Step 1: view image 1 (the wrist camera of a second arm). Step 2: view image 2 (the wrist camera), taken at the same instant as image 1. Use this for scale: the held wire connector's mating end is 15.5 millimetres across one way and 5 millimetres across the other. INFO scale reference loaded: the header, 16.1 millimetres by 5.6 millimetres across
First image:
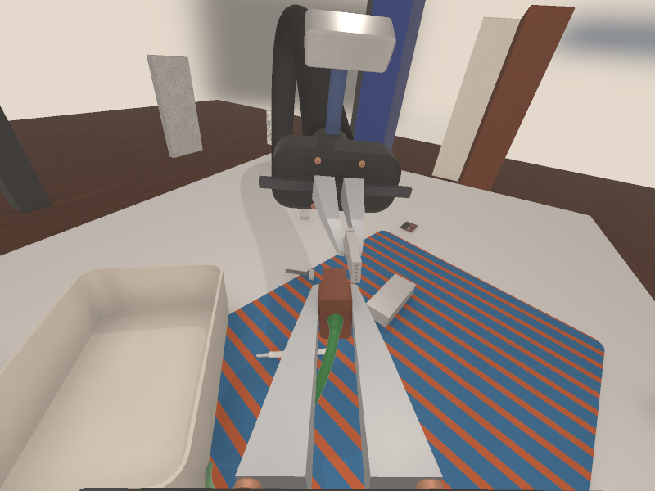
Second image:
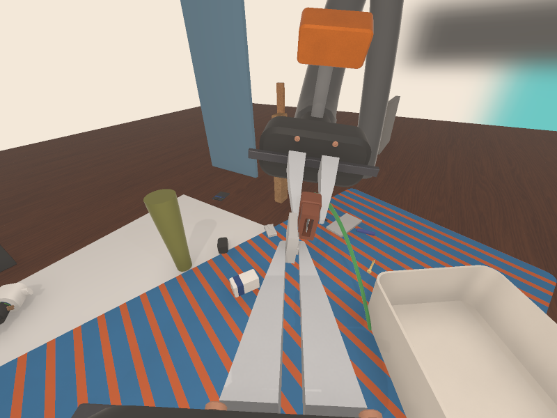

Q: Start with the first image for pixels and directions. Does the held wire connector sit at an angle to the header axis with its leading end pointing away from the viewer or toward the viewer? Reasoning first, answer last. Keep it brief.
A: Leading end at (356, 272)
20 mm back along its center line: (351, 248)
If it were straight, that would be at (353, 252)
The difference has a component of 4.8 px toward the viewer
At about 1.5 px/mm, that's 4.8 / 1.5 = 3.2 mm
Its back end leans asin(3.2 / 20) = 9° that way, so its leading end points away from the viewer
=> away
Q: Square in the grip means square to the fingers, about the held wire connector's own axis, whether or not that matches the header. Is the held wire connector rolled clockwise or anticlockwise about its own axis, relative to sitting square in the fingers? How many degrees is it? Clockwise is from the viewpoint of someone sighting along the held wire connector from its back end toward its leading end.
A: clockwise, 8 degrees
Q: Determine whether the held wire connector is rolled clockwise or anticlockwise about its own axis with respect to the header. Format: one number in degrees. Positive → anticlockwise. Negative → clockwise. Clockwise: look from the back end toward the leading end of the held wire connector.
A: 0
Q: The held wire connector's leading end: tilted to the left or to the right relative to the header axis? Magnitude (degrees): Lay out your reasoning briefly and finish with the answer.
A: Leading end at (356, 272)
20 mm back along its center line: (351, 248)
If it were straight, that would be at (353, 252)
The difference has a component of 2.2 px to the left
At about 1.76 px/mm, that's 2.2 / 1.76 = 1.2 mm
Its back end leans asin(1.2 / 20) = 3° that way, so its leading end points to the right
=> right, 3 degrees
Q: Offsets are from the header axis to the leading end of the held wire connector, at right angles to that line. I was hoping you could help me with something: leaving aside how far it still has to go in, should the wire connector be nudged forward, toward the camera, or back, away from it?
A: back
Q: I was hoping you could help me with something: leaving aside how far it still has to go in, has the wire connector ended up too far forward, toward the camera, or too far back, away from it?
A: forward
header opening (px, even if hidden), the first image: (334, 285)
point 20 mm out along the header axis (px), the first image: (334, 263)
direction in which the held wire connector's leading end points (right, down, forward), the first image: [0.06, 0.62, -0.78]
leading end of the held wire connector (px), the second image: (291, 222)
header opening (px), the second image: (307, 228)
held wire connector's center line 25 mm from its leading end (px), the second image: (291, 248)
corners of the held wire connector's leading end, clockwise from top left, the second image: (289, 212), (297, 212), (293, 233), (286, 232)
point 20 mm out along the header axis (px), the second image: (306, 251)
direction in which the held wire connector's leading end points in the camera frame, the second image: [0.05, -0.50, 0.86]
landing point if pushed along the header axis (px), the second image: (292, 219)
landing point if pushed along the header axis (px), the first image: (356, 276)
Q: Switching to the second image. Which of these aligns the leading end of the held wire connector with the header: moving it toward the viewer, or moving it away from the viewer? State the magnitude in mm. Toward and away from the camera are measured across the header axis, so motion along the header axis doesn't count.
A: away, 6.0 mm
